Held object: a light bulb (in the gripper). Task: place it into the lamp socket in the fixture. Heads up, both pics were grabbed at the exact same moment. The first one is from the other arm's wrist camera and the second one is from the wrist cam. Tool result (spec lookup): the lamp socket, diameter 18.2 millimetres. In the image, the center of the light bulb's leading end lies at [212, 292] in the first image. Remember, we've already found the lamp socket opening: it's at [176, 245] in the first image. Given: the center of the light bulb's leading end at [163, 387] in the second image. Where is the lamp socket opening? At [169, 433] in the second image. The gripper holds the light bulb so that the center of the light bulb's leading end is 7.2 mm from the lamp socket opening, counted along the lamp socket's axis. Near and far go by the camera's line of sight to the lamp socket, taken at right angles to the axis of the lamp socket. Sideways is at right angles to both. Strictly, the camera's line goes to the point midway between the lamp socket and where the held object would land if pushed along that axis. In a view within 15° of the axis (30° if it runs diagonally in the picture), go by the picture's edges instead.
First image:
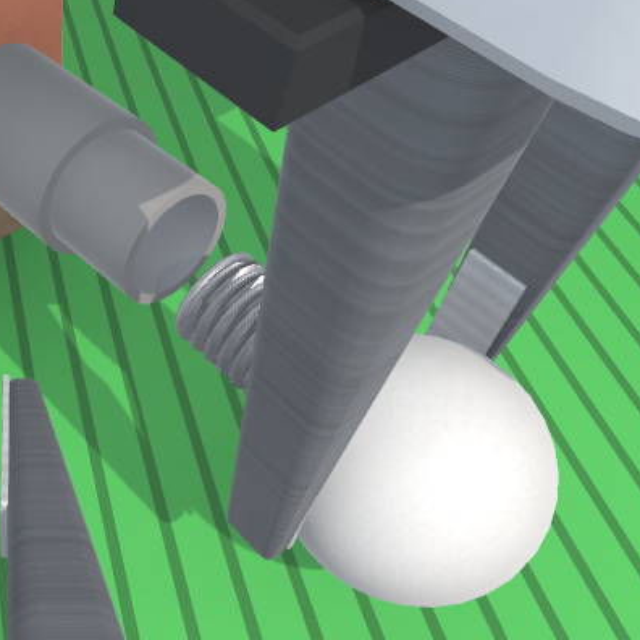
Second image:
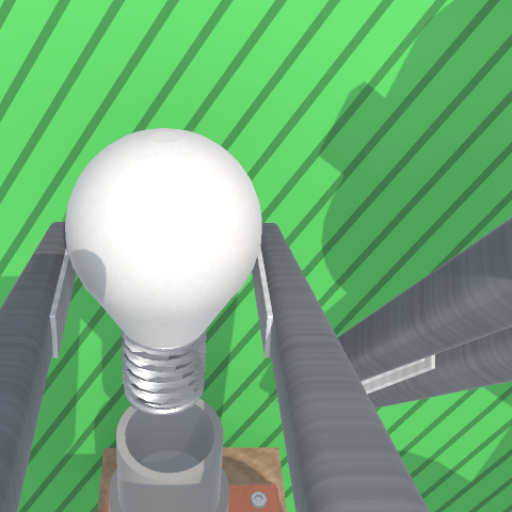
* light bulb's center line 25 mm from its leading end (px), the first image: [335, 401]
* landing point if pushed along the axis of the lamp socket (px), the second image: [163, 411]
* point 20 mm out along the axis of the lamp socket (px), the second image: [170, 362]
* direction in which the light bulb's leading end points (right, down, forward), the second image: [-0.02, 0.92, 0.40]

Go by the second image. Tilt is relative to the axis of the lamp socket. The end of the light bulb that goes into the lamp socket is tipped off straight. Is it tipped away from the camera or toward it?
toward

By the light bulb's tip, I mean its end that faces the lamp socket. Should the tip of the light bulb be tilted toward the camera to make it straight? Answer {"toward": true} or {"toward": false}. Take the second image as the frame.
{"toward": false}
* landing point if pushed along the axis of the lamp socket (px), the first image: [179, 267]
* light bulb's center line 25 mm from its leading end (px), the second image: [164, 285]
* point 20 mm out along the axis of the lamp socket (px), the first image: [273, 318]

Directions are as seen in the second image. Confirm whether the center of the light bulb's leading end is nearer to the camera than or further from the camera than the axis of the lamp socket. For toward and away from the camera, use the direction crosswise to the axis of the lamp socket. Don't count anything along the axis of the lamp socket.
further

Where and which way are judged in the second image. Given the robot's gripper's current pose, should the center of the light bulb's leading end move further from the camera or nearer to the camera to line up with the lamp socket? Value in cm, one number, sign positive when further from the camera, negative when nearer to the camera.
-0.55
